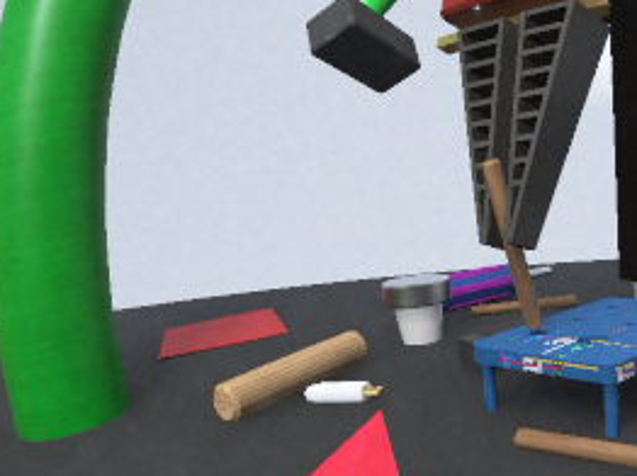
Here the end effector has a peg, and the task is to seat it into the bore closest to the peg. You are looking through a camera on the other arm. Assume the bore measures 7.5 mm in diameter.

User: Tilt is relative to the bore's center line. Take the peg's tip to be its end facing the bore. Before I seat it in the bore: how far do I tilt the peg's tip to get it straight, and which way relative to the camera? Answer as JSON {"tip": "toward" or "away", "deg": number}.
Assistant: {"tip": "toward", "deg": 10}

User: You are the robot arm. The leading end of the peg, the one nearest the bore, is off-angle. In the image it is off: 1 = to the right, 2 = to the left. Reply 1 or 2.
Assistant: 1
